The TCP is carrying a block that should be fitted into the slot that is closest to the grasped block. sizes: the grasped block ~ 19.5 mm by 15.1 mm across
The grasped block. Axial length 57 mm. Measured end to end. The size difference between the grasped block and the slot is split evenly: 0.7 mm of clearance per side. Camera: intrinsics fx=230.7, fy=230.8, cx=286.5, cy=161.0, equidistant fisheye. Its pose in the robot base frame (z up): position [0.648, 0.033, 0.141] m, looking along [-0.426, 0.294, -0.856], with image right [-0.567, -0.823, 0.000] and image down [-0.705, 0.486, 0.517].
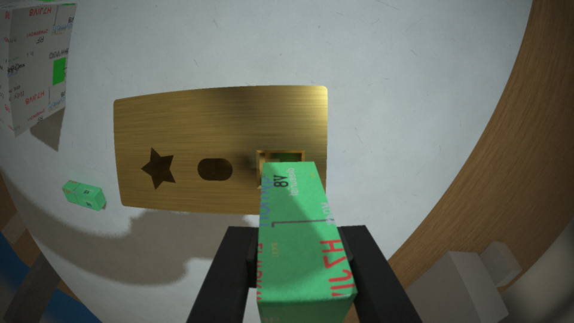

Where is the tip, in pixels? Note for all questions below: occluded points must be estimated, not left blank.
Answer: x=288, y=177

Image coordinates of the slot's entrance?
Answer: x=280, y=169

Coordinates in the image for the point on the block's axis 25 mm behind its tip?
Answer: x=293, y=220

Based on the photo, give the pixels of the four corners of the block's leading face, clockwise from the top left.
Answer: x=265, y=163, x=311, y=162, x=309, y=191, x=266, y=192

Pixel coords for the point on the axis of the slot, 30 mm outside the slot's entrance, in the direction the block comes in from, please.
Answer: x=278, y=185

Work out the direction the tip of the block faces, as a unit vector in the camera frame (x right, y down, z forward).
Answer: [-0.06, -0.46, 0.89]

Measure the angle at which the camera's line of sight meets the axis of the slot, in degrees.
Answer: 11

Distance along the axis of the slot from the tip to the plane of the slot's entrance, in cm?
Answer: Can't tell exactly from nearly end-on: roughly 1.10 to 2.40 cm. A side view would help.

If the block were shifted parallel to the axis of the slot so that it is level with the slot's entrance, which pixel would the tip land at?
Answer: x=287, y=168

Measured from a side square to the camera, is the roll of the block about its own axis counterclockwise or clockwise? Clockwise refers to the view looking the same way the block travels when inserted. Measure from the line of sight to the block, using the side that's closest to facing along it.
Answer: Clockwise

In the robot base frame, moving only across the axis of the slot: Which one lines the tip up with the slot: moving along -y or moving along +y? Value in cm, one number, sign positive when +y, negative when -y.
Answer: +0.34

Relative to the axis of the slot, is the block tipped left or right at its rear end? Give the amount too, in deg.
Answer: 4° right

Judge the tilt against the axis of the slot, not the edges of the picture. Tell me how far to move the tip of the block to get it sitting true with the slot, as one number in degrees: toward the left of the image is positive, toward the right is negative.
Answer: -4°

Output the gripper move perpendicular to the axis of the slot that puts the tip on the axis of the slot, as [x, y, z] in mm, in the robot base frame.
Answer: [1.4, 3.4, 0.3]

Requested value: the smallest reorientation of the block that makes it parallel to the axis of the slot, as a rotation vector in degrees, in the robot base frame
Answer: [8, 17, 1]

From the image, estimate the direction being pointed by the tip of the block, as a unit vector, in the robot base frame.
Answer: [-0.02, 0.09, -1.00]

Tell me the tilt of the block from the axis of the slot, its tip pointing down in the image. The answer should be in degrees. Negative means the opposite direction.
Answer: -19

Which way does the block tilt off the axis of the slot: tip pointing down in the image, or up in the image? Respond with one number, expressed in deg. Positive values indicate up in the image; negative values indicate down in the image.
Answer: +19
